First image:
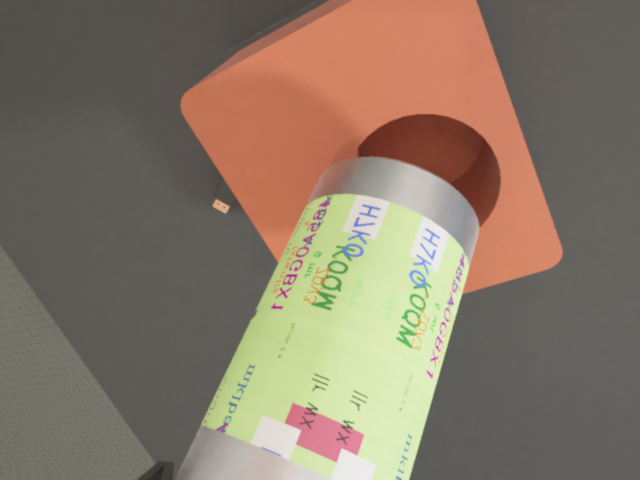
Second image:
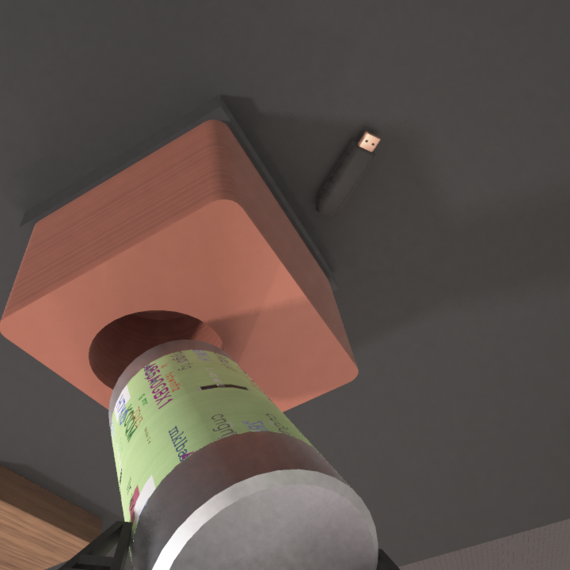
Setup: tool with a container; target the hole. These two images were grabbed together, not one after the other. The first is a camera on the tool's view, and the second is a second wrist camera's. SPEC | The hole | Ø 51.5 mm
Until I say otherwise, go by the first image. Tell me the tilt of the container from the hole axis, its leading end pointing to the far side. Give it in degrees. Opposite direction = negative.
-28

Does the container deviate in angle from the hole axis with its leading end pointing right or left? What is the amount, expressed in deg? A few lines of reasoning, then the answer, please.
Leading end at x=396, y=207
50 mm back along its center line: x=338, y=360
If it were straight, that would be at x=390, y=315
The difference has a component of 58.0 px left
At about 4.13 px/mm, that's 58.0 / 4.13 = 14.0 mm
Its tail end leans asin(14.0 / 50) = 16° that way, so its leading end points right
Final answer: right, 16°

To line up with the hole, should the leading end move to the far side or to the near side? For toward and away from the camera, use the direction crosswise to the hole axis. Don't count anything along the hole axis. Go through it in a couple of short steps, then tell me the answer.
The first image: leading end at x=396, y=207, hole at x=421, y=187
The second image: leading end at x=180, y=404, hole at x=158, y=358
Let g be the gap along the axis, d the offset away from the first image's camera, and s the offset to the right in the first image
s ≈ -7.7 mm
In the first image it looks 5.8 mm out along the axis: 0.44 g + 0.89 d + 0.04 s = 5.8
In the second image it looks 16.6 mm out along the axis: 0.74 g - 0.65 d + 0.17 s = 16.6
Solving: g = 21.1 mm, d = -3.6 mm
Final answer: far side
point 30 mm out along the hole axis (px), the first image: x=422, y=233
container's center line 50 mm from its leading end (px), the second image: x=214, y=472
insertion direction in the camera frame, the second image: [-0.15, -0.65, 0.75]
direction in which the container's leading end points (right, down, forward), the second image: [-0.37, -0.18, 0.91]
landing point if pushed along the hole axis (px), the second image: x=180, y=361
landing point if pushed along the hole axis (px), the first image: x=398, y=177
